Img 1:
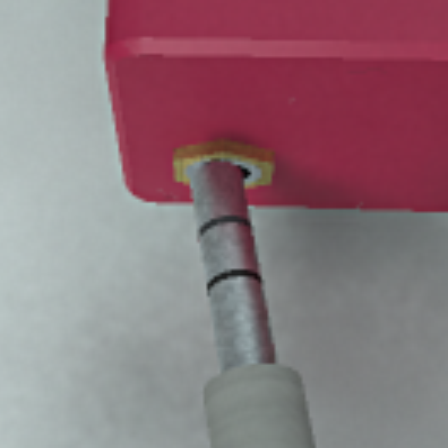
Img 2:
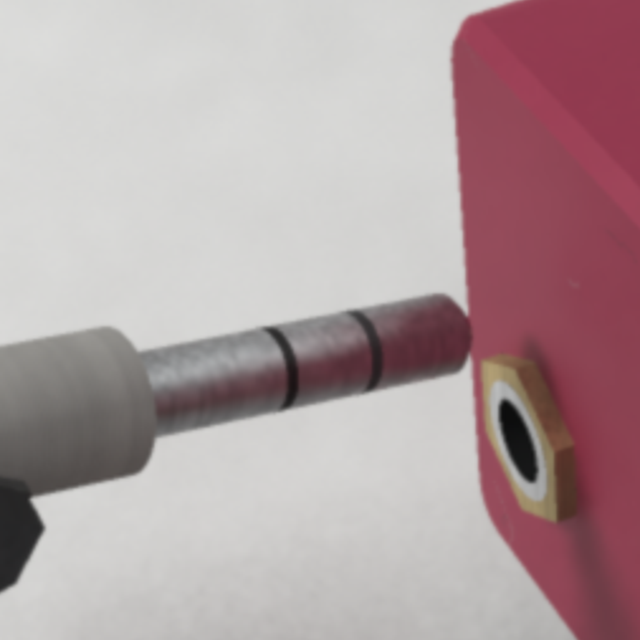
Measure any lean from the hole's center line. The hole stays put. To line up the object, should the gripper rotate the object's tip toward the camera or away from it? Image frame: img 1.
Rotate the tip 17° toward the camera.
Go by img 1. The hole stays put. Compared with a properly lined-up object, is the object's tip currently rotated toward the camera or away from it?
The tip is rotated 17° away from the camera.
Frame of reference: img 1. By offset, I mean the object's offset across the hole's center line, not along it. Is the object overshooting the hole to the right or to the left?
left
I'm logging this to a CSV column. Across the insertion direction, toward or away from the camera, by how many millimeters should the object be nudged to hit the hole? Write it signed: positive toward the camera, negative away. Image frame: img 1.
-12.0
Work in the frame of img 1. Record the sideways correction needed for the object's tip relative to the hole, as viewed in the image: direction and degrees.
Right, 10°
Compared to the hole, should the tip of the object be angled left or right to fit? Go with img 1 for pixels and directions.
Right.
